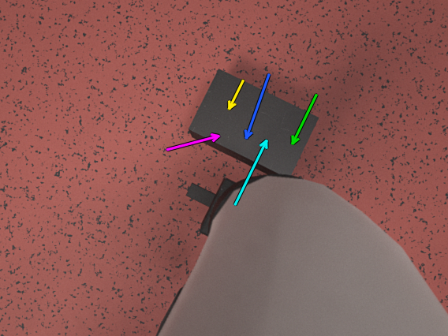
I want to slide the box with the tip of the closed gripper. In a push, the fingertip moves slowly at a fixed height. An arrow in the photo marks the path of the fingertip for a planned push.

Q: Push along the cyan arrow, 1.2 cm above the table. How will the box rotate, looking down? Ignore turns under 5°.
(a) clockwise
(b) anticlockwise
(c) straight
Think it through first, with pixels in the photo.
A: The push goes from [235, 204] to [266, 140].
In the photo, it goes mostly up.
The center of mass is at [250, 128].
The push's line passes right of the center of mass.
Pushing up, right of the center of mass, turns it counterclockwise.
Answer: b
